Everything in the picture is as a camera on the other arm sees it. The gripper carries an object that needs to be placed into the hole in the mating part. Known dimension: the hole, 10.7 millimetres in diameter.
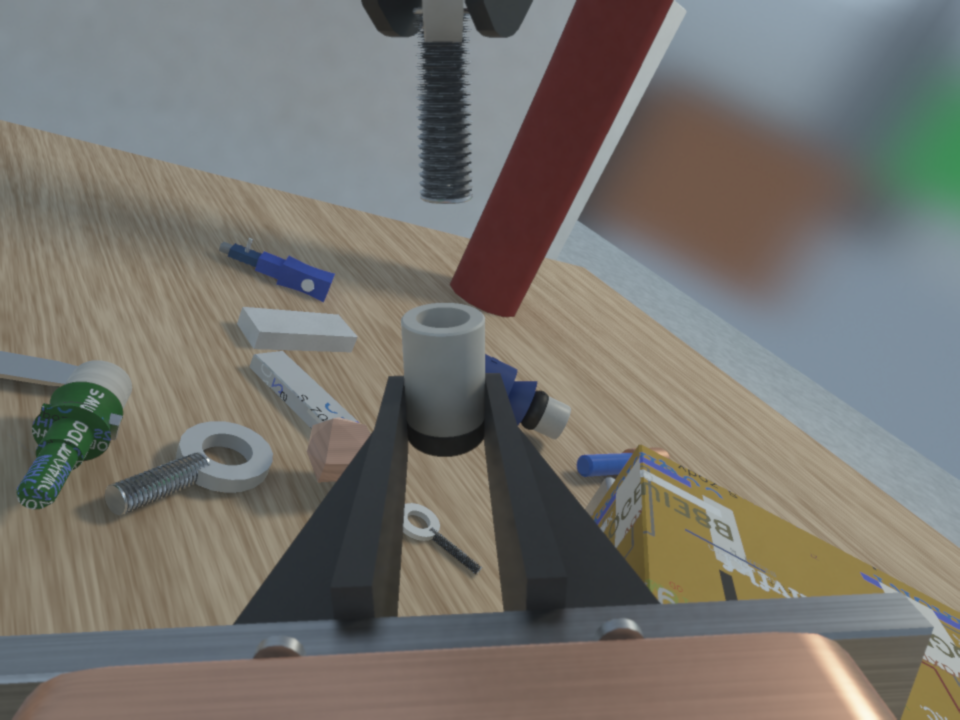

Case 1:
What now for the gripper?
Move the object 1.2 mm left and 2.6 mm toward the camera. Then push it straight in.

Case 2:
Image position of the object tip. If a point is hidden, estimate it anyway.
(446, 198)

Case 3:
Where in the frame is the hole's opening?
(443, 317)

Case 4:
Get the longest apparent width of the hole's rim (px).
54

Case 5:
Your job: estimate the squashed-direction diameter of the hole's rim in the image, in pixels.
21

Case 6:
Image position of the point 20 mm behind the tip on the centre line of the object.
(443, 79)

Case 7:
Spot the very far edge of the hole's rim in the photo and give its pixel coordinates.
(443, 307)

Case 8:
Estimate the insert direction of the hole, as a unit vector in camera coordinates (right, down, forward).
[0.00, 0.90, 0.44]

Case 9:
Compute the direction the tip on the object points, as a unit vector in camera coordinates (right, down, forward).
[0.00, 0.90, 0.44]

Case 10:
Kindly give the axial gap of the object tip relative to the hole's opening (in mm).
22.4

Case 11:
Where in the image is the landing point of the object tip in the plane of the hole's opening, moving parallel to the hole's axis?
(448, 312)
